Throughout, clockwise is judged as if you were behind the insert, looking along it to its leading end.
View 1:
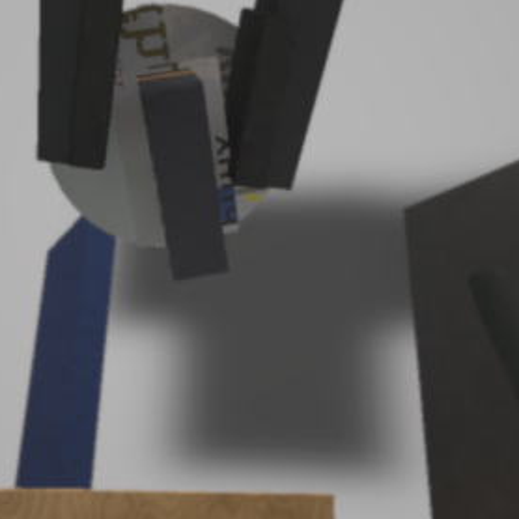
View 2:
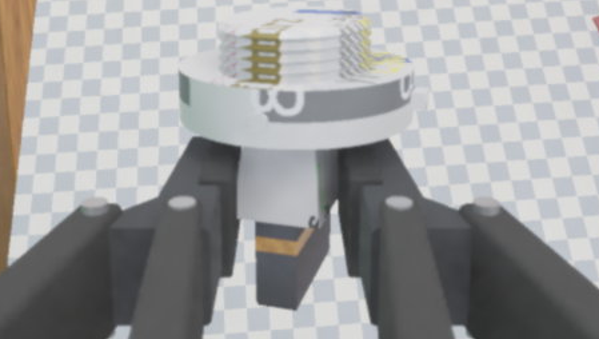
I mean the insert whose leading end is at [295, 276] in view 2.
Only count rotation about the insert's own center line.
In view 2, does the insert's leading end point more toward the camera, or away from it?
Away

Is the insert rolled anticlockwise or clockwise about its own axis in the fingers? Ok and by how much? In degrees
Clockwise, 17°
